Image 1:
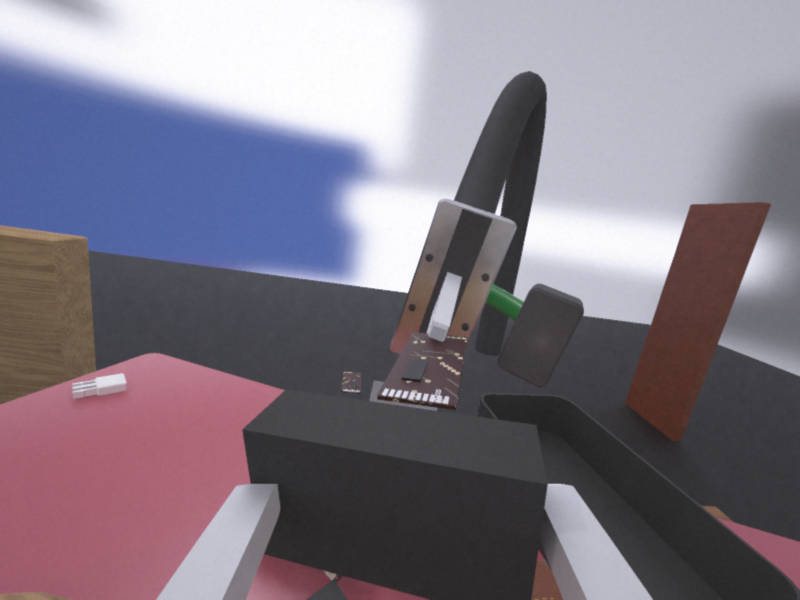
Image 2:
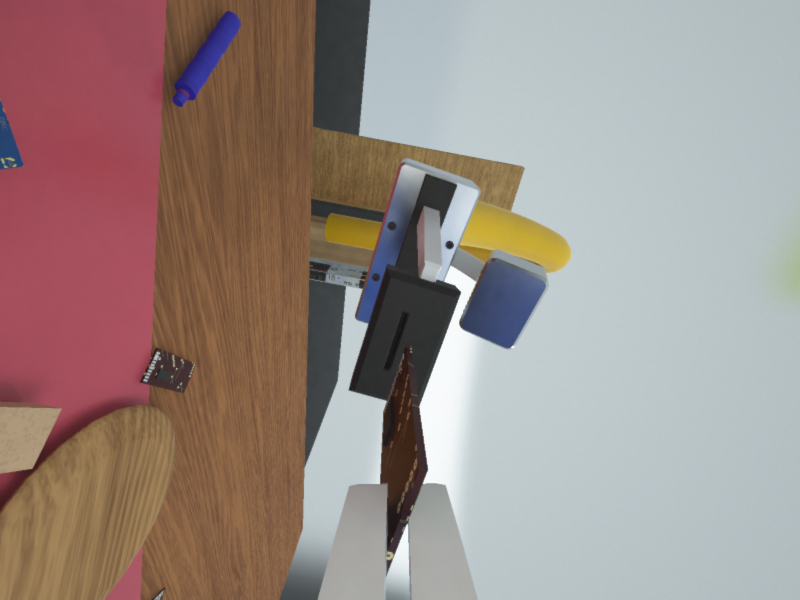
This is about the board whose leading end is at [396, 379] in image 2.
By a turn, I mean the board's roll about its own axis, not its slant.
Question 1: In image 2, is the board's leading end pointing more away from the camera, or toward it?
Away
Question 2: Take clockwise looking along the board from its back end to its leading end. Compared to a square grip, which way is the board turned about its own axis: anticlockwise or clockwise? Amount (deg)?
18° clockwise
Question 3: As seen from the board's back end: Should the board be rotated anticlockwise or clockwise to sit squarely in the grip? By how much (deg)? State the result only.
18° anticlockwise
